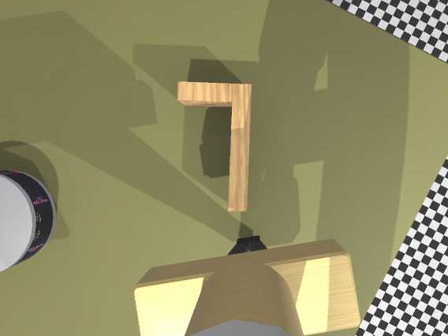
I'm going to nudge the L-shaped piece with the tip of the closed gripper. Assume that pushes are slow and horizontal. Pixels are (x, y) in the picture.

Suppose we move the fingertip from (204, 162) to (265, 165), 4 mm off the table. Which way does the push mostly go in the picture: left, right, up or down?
right

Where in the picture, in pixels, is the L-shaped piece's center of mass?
(230, 131)

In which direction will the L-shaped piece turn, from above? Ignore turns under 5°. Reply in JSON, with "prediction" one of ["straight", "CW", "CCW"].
{"prediction": "CCW"}
